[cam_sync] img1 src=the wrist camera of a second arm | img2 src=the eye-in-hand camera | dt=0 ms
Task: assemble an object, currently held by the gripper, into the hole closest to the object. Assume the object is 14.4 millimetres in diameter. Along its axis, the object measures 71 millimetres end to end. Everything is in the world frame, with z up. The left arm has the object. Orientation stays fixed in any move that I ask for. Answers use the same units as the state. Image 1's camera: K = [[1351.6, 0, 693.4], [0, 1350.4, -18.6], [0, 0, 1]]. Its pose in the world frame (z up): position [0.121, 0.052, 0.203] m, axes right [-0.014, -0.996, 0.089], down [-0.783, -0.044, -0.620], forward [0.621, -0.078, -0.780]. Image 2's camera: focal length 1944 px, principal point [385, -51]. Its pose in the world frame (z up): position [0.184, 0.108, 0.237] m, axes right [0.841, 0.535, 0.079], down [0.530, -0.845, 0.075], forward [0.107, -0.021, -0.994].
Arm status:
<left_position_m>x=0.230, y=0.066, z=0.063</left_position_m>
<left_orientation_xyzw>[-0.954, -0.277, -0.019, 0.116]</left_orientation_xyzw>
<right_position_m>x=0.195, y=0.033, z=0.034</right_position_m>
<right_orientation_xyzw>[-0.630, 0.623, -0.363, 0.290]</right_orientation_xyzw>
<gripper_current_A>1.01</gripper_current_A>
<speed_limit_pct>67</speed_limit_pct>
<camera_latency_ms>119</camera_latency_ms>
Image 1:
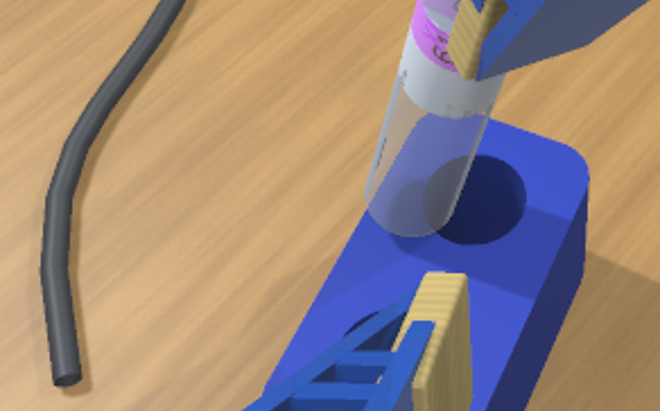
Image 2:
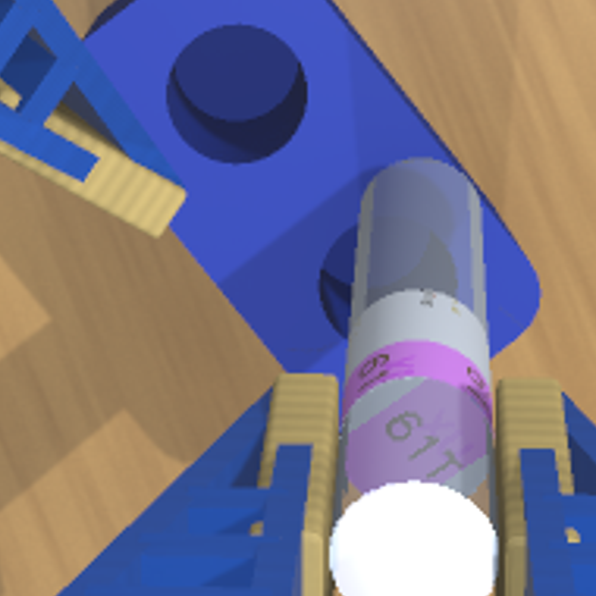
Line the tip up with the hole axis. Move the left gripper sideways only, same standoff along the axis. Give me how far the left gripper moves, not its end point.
x=0.002, y=-0.010, z=0.000
